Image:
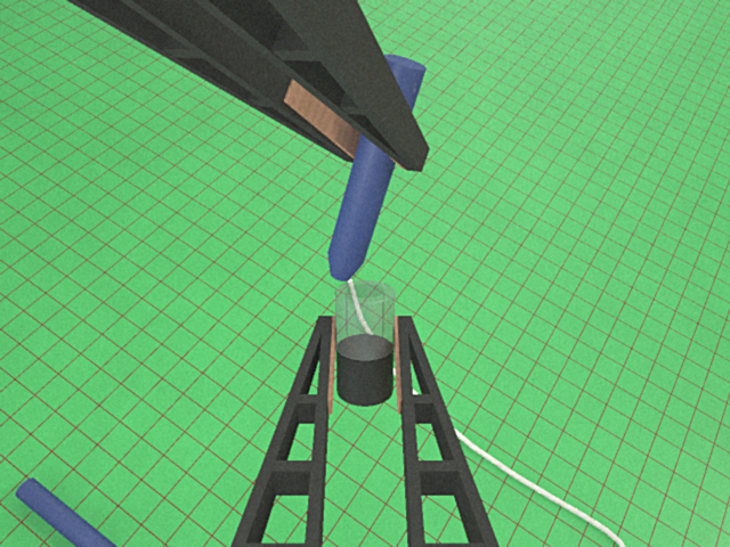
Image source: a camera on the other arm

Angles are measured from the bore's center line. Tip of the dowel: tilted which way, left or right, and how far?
15° to the left
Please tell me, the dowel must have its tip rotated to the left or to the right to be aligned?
To the right.
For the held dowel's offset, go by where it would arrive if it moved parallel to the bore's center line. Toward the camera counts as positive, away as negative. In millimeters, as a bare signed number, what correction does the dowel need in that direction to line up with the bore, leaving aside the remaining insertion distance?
-8.0
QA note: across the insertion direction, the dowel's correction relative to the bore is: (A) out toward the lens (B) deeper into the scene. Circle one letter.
B
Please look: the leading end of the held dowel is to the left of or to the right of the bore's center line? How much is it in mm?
Left, 6.0 mm
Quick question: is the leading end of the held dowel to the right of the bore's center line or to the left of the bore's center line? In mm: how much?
Left, 6.0 mm
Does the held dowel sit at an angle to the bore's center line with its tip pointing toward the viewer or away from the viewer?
Away
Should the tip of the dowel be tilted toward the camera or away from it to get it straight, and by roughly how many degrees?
Toward the camera, 11°
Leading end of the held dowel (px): (340, 275)
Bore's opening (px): (365, 290)
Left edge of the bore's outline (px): (346, 290)
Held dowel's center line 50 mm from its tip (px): (404, 63)
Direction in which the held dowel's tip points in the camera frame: [-0.27, 0.82, 0.50]
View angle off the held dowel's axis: 59°
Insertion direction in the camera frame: [0.00, 0.93, 0.36]
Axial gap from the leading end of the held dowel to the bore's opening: 7.3 mm
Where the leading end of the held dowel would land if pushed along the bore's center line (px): (340, 303)
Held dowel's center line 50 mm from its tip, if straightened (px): (336, 48)
